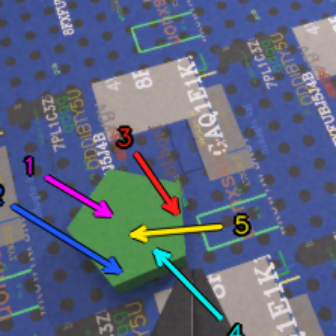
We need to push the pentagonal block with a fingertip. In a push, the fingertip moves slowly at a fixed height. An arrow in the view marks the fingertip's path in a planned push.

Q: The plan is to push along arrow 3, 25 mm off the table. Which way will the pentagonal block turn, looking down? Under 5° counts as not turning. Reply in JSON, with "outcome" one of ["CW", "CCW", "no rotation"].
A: {"outcome": "CW"}
